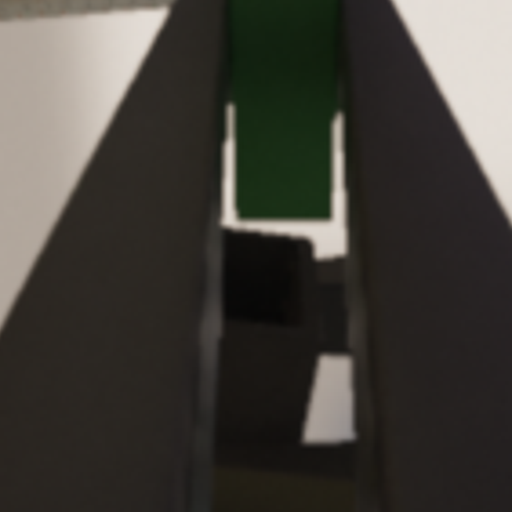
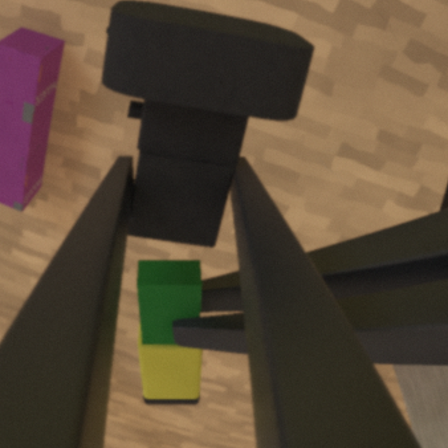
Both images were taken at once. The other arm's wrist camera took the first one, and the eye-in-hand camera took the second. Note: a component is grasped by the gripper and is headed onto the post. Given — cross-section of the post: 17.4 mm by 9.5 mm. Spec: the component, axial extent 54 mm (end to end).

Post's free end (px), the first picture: (283, 169)
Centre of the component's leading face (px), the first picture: (252, 276)
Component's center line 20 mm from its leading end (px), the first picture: (226, 428)
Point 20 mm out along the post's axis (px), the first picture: (283, 319)
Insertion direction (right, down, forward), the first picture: [0.00, -0.88, -0.47]
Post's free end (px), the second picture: (169, 271)
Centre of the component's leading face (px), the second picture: (171, 227)
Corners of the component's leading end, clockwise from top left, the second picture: (131, 207), (211, 219), (215, 249), (126, 236)
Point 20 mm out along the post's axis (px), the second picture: (168, 215)
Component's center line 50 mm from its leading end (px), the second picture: (209, 35)
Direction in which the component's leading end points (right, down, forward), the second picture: [-0.17, 0.89, 0.43]
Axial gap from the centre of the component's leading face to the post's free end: 13.3 mm
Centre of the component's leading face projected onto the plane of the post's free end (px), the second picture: (171, 263)
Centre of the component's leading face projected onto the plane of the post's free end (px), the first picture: (250, 173)
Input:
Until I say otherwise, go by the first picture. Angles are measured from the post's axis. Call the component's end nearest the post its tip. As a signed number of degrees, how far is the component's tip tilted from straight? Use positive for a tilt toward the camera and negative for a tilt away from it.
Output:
-10°
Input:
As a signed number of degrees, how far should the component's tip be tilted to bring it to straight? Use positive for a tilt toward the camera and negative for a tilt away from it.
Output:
+10°
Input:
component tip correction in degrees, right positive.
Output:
-9
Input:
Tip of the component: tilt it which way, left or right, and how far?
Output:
9° to the left
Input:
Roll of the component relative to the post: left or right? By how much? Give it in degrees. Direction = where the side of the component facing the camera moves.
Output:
Right, 1°
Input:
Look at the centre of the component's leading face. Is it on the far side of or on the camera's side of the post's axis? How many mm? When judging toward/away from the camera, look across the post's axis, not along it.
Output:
Camera's side, 0.7 mm
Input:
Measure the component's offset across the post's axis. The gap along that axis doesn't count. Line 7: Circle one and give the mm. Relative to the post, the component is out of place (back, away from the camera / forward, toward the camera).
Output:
Forward, toward the camera, 0.7 mm
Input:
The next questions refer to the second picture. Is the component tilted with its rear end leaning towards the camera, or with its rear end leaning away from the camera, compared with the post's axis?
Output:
Away
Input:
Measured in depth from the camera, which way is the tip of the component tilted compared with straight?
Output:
Toward the camera
